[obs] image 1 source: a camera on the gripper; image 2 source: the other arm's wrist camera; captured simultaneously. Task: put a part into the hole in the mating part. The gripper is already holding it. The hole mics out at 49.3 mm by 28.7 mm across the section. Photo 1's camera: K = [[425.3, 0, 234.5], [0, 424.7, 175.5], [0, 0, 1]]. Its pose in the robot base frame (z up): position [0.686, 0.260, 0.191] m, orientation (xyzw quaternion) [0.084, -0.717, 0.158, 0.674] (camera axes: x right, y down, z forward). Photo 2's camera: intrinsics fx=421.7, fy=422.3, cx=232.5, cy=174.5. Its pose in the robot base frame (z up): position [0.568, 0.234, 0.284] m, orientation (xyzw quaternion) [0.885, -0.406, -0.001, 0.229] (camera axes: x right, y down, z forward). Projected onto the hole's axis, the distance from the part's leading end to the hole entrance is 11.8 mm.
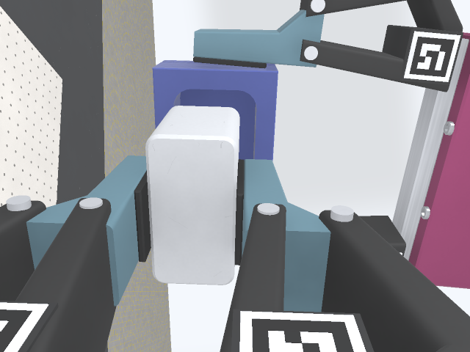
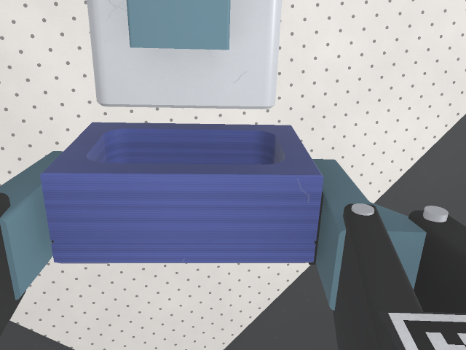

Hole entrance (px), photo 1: [214, 158]
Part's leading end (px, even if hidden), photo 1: [204, 170]
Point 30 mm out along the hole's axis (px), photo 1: [207, 191]
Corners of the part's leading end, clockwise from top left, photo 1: [170, 107], [237, 109], [234, 226], [174, 224]
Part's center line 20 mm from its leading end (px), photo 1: [197, 194]
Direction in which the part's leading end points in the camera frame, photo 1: [0.03, -0.37, 0.93]
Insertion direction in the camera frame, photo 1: [0.03, -0.37, 0.93]
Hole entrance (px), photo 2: [189, 144]
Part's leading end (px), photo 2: [188, 98]
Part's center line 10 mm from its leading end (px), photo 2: [188, 59]
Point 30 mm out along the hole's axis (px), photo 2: [187, 25]
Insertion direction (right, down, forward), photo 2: [-0.03, 0.92, 0.38]
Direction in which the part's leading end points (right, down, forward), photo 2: [-0.03, 0.92, 0.38]
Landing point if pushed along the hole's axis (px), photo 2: [189, 141]
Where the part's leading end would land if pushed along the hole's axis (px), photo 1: [207, 158]
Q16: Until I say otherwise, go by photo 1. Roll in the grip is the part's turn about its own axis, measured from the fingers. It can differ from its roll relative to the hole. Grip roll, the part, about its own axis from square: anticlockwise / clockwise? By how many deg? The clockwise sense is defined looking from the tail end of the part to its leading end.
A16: 0.0 degrees
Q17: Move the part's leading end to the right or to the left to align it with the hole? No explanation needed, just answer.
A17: Right
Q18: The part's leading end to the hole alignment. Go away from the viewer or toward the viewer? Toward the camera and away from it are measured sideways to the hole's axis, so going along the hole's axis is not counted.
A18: Toward
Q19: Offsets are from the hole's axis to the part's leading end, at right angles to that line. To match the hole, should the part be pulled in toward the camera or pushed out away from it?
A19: Pulled in
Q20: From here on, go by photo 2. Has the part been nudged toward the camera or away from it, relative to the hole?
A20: Away from it
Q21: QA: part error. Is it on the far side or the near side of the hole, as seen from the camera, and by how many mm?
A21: Far side, 2.6 mm
